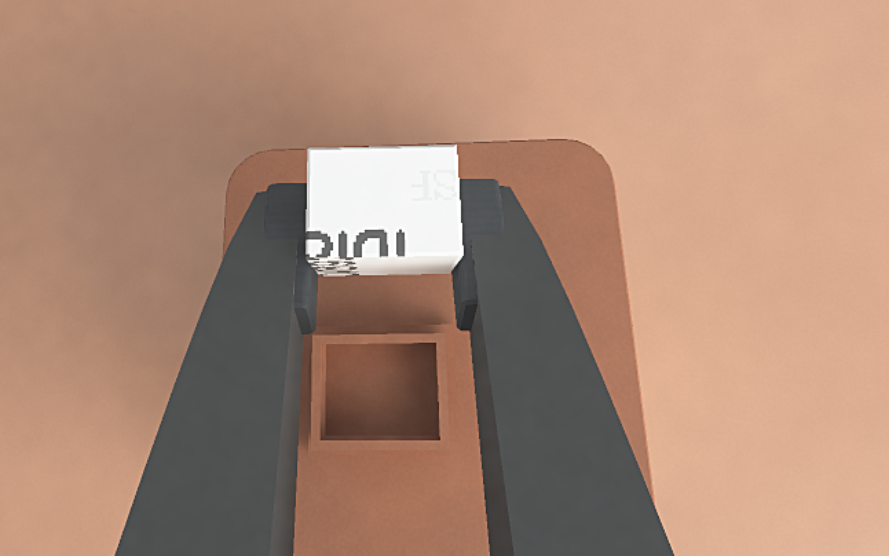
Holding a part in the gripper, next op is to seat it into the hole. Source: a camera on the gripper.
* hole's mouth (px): [378, 390]
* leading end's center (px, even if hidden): [383, 228]
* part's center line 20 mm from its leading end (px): [383, 200]
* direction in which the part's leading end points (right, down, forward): [0.02, 0.31, 0.95]
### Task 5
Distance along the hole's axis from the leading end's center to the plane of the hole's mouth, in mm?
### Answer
Unclear when looking along the axis: about 27 to 42 mm. A look from the side would settle it.
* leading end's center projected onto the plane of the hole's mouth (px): [393, 253]
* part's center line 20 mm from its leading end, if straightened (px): [374, 203]
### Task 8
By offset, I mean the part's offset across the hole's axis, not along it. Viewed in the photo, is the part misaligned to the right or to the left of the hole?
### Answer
Right
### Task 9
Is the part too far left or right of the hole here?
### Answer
right
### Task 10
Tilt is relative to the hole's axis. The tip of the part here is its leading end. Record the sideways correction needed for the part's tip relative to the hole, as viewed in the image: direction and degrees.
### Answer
Right, 4°
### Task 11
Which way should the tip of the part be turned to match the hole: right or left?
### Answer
Right
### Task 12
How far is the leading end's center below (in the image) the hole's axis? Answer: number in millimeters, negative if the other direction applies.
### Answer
-27.9
